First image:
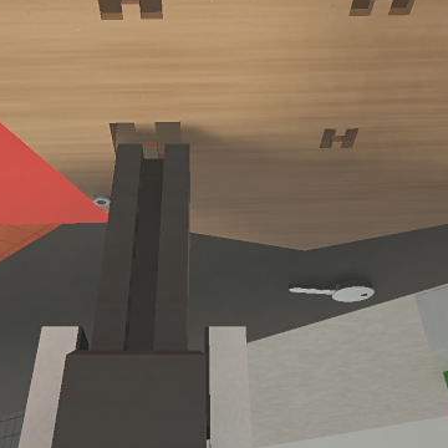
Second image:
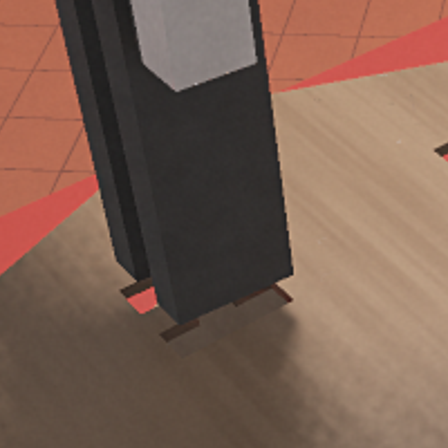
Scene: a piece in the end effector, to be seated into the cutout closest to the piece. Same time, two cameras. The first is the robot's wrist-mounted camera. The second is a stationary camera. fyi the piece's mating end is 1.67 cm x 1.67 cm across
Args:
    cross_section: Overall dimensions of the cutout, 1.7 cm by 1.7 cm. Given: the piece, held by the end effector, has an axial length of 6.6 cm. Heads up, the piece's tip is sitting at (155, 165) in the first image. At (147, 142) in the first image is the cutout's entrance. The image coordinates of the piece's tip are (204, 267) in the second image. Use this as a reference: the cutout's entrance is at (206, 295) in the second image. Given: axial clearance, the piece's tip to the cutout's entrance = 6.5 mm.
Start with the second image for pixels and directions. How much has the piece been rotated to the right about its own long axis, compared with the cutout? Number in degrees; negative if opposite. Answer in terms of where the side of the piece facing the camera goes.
0
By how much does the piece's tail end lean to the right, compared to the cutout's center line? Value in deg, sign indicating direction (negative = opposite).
+3
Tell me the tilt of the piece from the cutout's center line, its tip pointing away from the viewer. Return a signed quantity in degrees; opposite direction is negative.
-3
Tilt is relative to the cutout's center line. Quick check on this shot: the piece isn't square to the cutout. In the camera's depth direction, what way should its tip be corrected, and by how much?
Away from the camera, 3°
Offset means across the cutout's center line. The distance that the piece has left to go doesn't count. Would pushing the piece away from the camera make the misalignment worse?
No
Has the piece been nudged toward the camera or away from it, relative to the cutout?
Toward it
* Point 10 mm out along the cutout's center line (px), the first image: (145, 177)
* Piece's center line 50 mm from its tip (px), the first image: (139, 398)
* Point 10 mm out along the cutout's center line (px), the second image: (191, 238)
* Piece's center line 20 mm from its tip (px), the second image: (180, 135)
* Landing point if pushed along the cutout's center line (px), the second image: (214, 304)
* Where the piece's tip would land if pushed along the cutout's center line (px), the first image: (156, 142)
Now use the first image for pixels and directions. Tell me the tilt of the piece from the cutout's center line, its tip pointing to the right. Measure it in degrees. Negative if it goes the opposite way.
+2
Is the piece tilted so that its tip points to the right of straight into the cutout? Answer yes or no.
yes
